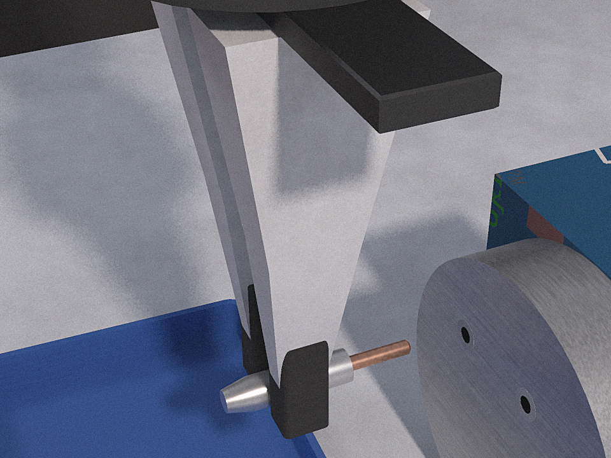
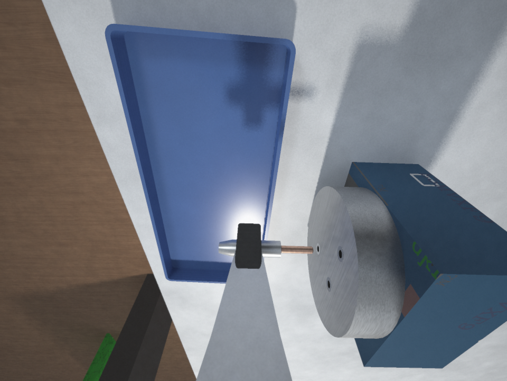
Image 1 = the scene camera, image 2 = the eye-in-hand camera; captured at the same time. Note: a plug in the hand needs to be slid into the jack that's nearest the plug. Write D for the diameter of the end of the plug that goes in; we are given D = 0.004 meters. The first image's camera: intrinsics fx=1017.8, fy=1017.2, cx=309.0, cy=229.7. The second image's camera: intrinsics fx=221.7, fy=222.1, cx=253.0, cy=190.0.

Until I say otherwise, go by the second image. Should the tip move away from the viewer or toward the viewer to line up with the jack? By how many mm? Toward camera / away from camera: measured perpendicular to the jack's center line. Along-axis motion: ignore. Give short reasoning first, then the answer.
The second image: tip at (312, 250), jack at (340, 254)
The first image: tip at (408, 346), jack at (465, 335)
Let g be the gap along the axis, d the offset away from the second image's camera, and s the offset downward in the second image
s ≈ -1.7 mm
In the second image it looks 14.2 mm out along the axis: 0.93 g + 0.37 d = 14.2
In the first image it looks -1.5 mm across the axis (down is positive): 1.0 d - 0.07 s = -1.5
Solving: g = 15.9 mm, d = -1.6 mm
Final answer: away, 1.6 mm
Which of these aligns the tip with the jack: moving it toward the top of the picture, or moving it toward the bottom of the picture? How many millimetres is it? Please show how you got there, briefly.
Tip at (312, 250), jack at (340, 254)
Gap along the axis ≈ 15.9 mm
Pushed straight in, it lands at (341, 250)
Its miss has a component of 3.2 px toward the top of the picture
Scale that way ≈ 1.88 px/mm
Offset = 3.2 / 1.88 = 1.7 mm
Final answer: down, 1.7 mm
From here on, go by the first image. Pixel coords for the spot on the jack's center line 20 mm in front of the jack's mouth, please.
(398, 355)
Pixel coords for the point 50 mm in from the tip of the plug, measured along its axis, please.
(229, 400)
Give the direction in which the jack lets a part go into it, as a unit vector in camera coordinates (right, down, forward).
[0.92, -0.23, 0.32]
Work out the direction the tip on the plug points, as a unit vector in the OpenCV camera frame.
[0.92, -0.23, 0.32]
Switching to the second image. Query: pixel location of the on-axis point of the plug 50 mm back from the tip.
(221, 247)
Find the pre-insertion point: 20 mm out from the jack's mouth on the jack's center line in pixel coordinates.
(304, 253)
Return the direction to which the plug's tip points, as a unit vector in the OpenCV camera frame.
[1.00, 0.03, 0.01]
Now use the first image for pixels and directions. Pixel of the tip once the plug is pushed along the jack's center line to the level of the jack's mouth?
(460, 330)
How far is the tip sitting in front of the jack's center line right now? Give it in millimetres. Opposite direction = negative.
-1.8
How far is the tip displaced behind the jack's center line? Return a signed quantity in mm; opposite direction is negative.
1.8
